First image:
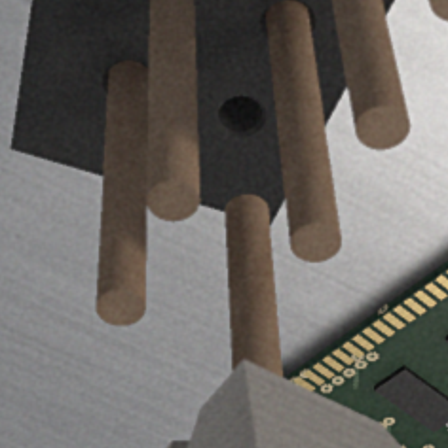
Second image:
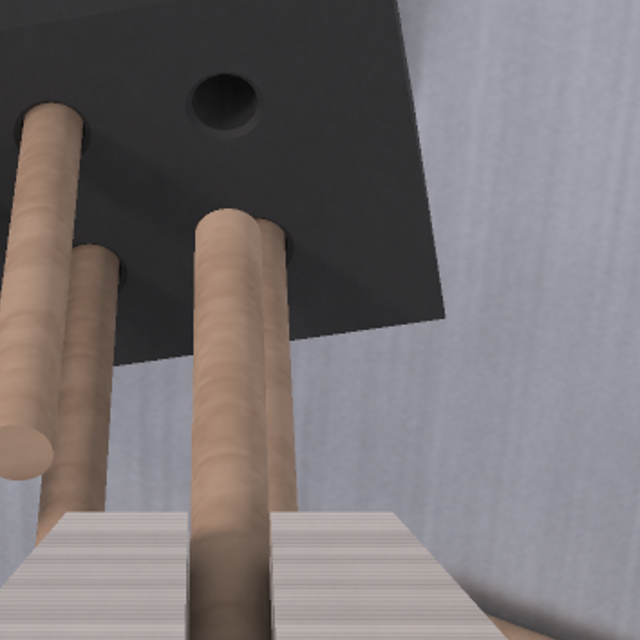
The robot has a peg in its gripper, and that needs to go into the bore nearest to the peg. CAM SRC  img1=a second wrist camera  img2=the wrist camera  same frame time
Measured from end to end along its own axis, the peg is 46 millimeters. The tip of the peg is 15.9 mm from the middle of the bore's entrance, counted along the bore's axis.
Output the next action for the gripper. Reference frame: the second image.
It's lined up and straight, so slide it straight in.
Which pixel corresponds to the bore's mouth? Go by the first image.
[240, 116]
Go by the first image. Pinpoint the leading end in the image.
[246, 211]
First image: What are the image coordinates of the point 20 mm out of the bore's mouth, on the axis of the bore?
[249, 237]
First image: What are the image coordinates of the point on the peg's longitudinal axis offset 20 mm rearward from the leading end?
[256, 356]
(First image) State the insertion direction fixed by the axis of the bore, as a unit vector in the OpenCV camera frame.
[0.00, -0.60, 0.80]
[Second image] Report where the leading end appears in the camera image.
[228, 235]
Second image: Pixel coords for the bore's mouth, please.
[224, 106]
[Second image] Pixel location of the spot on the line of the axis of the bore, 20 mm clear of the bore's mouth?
[226, 273]
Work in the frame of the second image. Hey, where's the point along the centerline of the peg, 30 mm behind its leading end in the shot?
[230, 564]
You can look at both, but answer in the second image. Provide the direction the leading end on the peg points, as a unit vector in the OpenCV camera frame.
[0.05, -0.55, 0.84]
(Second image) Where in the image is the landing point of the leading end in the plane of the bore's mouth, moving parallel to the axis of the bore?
[226, 105]
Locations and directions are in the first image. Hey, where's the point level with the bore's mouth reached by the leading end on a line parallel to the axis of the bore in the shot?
[240, 117]
